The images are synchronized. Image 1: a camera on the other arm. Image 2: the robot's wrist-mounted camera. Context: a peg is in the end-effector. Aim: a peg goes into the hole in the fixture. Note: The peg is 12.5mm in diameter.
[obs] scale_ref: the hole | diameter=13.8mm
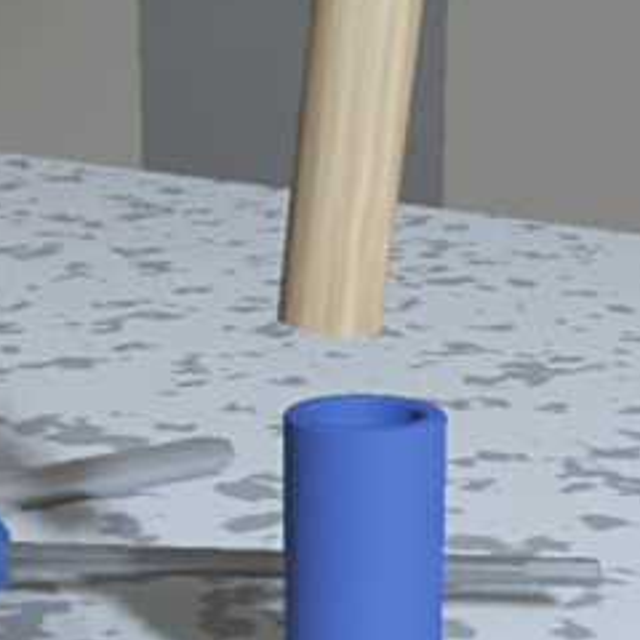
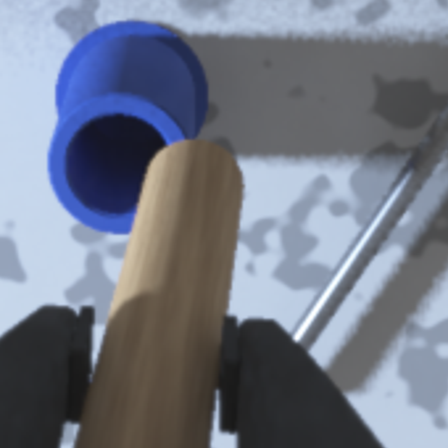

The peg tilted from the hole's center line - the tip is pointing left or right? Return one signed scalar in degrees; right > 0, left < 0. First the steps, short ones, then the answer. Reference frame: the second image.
Tip at [194, 185]
50 mm back along its center line: [158, 366]
If it were straight, that would be at [191, 326]
The difference has a component of 28.6 px left
At about 9.95 px/mm, that's 28.6 / 9.95 = 2.9 mm
Its back end leans asin(2.9 / 50) = 3° that way, so its tip points right
Final answer: 3
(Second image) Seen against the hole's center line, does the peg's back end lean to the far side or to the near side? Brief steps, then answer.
Tip at [194, 185]
50 mm back along its center line: [158, 366]
If it were straight, that would be at [191, 326]
The difference has a component of 44.5 px to the far side
At about 9.25 px/mm, that's 44.5 / 9.25 = 4.8 mm
Its back end leans asin(4.8 / 50) = 6° that way, so its tip points to the near side
Final answer: Far side
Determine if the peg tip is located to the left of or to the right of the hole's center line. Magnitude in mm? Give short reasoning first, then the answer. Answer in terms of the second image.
Tip at [194, 185], hole at [120, 165]
Gap along the axis ≈ 8.5 mm
Pushed straight in, it lands at [195, 167]
Its miss has a component of 75.2 px right
Scale that way ≈ 7.62 px/mm
Offset = 75.2 / 7.62 = 9.9 mm
Final answer: 9.9 mm right
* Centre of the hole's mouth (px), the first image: [365, 411]
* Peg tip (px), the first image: [328, 323]
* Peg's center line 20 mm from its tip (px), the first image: [348, 153]
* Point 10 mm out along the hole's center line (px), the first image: [366, 326]
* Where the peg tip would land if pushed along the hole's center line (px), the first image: [328, 393]
